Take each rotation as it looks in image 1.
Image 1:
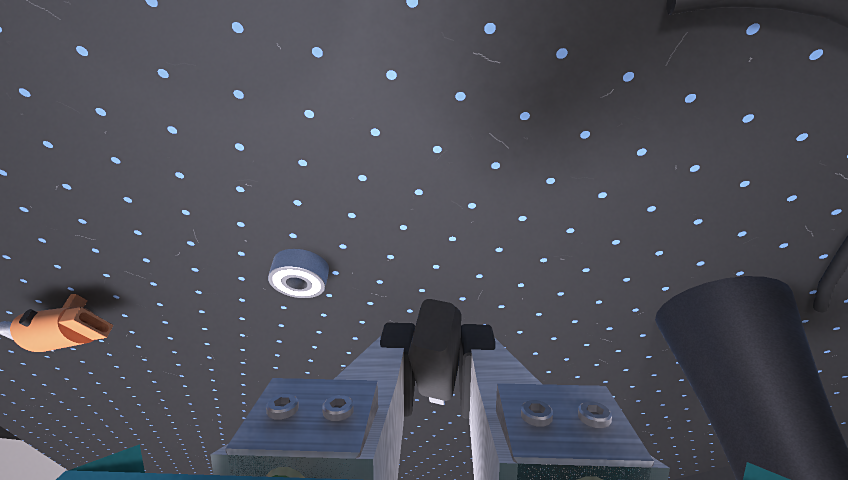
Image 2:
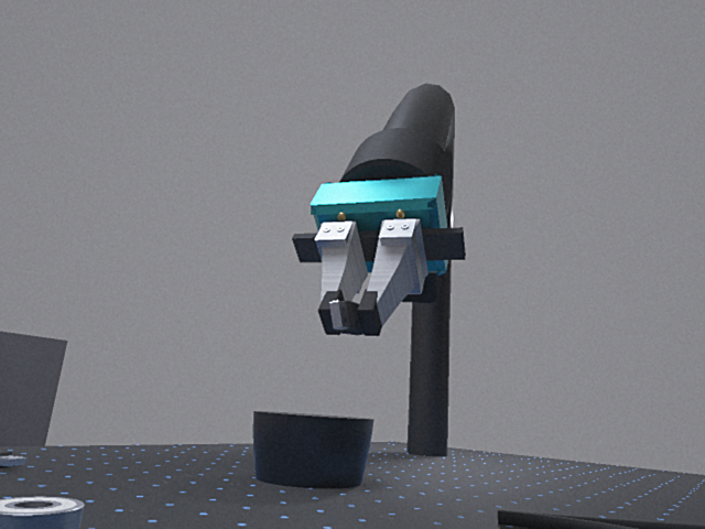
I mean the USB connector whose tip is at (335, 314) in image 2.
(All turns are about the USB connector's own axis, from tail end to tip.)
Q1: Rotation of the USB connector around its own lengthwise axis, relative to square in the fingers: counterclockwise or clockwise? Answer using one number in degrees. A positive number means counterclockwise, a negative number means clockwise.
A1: -12
